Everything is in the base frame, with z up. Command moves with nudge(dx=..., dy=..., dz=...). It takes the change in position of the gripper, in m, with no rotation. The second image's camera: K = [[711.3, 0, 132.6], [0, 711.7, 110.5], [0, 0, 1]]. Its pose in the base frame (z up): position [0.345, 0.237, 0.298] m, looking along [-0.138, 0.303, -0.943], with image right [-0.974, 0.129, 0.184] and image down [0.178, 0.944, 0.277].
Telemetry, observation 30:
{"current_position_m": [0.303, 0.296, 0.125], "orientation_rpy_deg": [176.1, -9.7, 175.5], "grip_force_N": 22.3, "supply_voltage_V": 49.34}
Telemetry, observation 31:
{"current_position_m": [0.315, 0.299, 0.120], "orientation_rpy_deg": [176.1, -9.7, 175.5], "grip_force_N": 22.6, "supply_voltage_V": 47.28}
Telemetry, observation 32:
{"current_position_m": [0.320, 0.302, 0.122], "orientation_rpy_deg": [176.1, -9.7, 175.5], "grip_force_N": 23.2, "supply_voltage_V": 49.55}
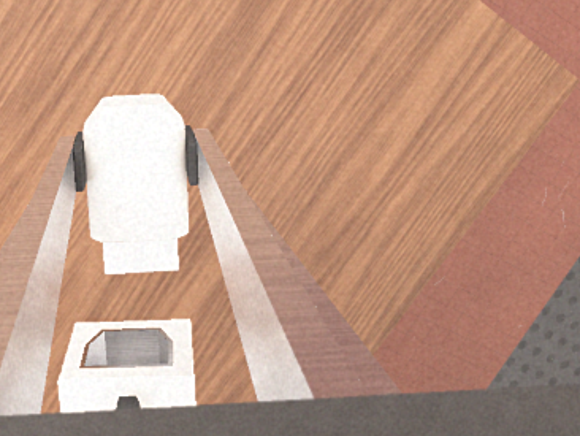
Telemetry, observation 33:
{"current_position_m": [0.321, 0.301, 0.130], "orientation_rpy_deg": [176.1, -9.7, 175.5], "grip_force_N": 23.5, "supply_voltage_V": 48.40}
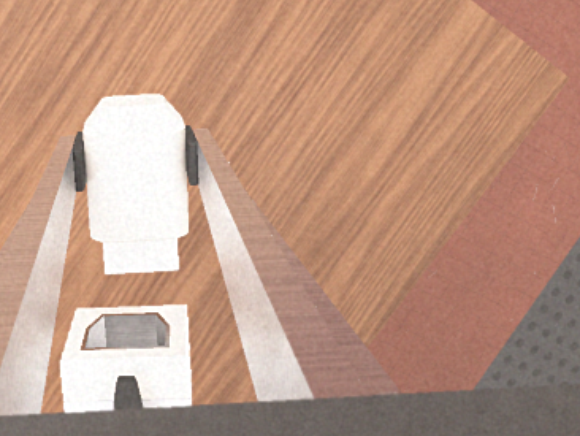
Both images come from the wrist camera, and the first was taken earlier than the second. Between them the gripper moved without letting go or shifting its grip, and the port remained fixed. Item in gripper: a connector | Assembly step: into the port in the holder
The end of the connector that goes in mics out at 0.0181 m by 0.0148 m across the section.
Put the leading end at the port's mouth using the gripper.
nudge(dx=0.007, dy=0.010, dz=0.014)
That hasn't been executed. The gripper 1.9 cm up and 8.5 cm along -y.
nudge(dx=0.000, dy=-0.085, dz=0.019)
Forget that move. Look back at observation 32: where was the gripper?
[0.320, 0.302, 0.122]
